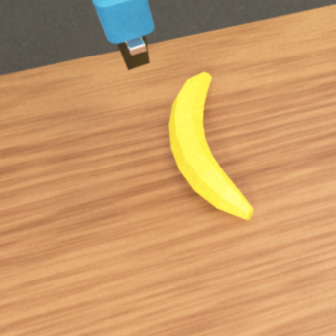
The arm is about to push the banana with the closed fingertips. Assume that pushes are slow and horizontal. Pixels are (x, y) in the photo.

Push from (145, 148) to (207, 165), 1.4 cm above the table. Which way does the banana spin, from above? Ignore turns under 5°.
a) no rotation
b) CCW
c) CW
b
